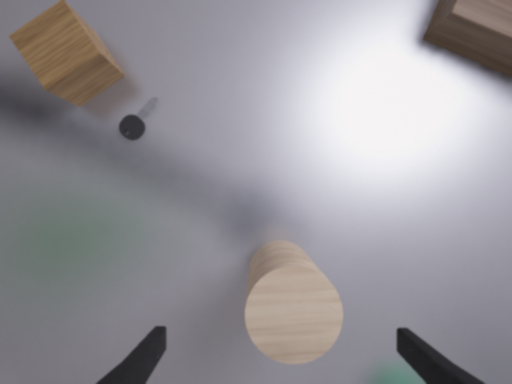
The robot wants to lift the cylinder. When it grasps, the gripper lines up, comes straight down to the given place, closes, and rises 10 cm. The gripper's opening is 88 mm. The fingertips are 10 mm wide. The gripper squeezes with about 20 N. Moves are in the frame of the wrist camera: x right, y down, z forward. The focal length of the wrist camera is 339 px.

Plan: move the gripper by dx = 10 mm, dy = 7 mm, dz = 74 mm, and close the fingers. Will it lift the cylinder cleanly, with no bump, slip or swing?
Yes

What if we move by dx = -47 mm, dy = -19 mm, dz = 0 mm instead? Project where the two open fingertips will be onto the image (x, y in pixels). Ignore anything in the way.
(43, 289) and (273, 291)

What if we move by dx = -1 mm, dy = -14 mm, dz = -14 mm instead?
(152, 315) and (411, 317)

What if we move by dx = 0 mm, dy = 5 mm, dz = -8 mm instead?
(160, 362) and (406, 364)

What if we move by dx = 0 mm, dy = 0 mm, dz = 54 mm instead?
(192, 295) and (355, 296)

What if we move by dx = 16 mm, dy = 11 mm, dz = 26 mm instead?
(216, 338) and (407, 339)

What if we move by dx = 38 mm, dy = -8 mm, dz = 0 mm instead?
(264, 317) and (494, 318)
